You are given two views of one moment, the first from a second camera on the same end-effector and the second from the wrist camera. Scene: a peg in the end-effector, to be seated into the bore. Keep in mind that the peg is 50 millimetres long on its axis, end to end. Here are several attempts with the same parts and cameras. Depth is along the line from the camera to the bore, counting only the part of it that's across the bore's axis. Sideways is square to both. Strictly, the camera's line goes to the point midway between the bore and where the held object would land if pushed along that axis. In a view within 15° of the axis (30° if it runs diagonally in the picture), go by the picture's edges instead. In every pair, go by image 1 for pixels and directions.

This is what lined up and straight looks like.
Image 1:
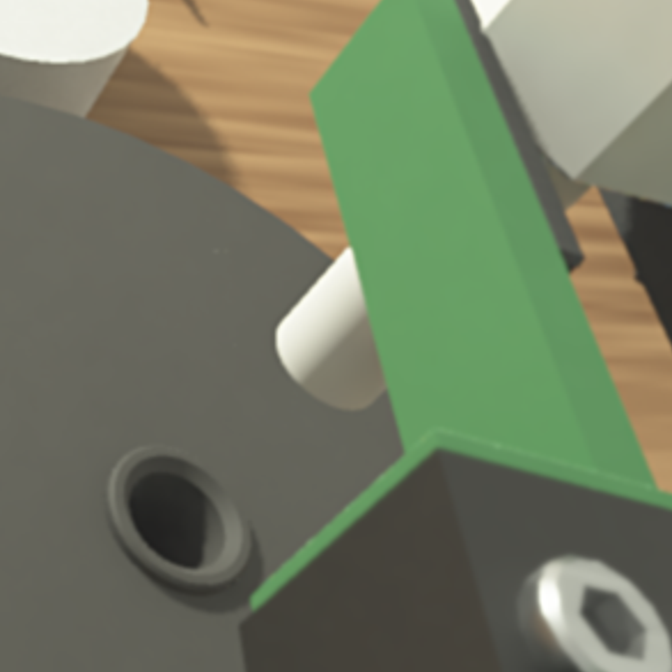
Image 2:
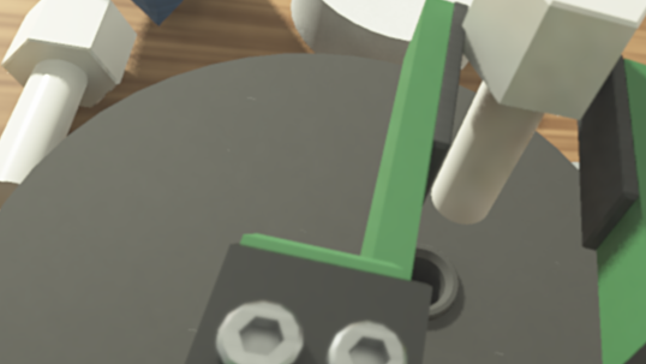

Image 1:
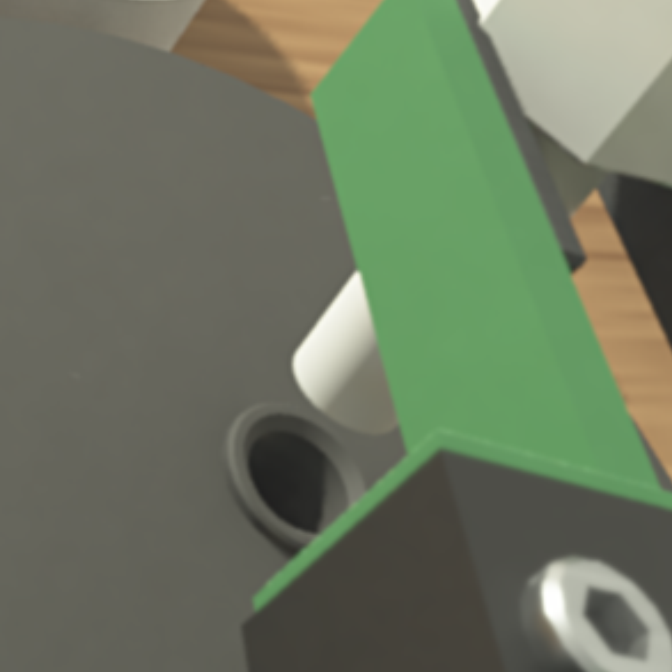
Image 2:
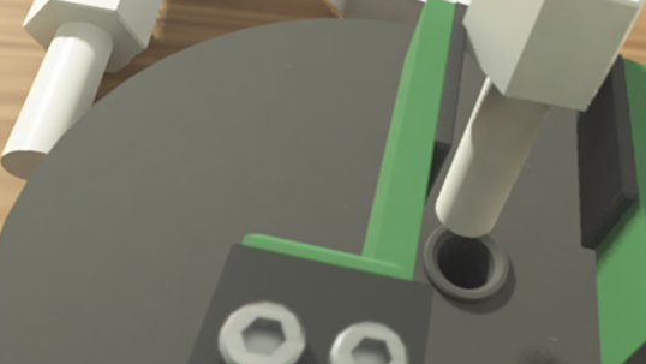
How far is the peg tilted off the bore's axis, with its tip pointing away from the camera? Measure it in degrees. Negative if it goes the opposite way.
-4.8
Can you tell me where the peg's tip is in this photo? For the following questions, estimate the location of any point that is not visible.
(347,387)

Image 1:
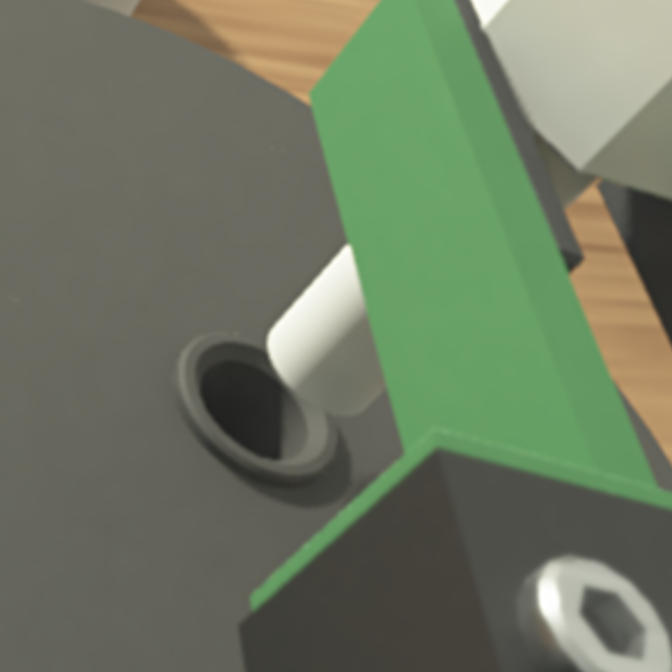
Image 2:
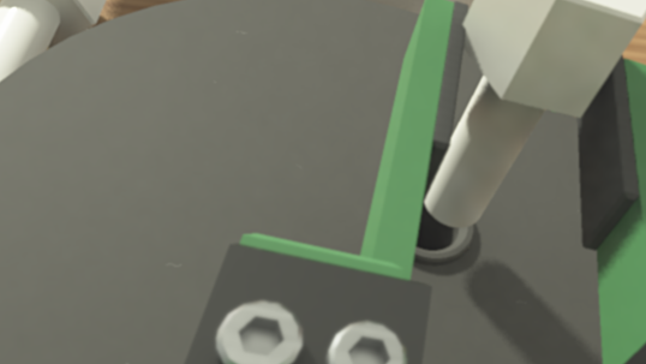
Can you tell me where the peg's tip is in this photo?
(319,367)

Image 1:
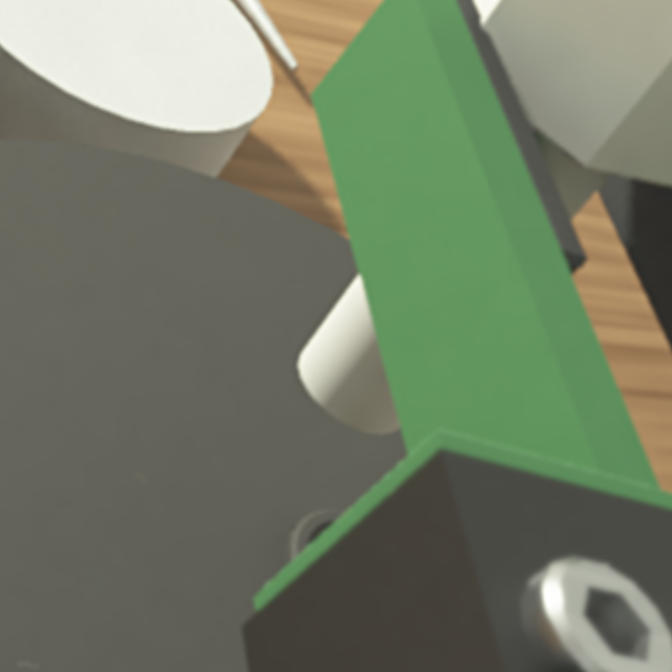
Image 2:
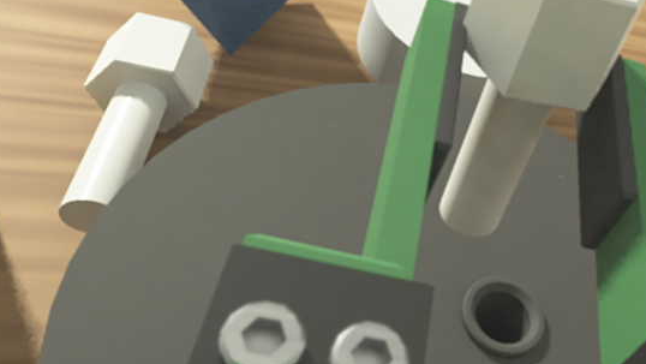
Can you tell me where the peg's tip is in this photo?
(352,387)
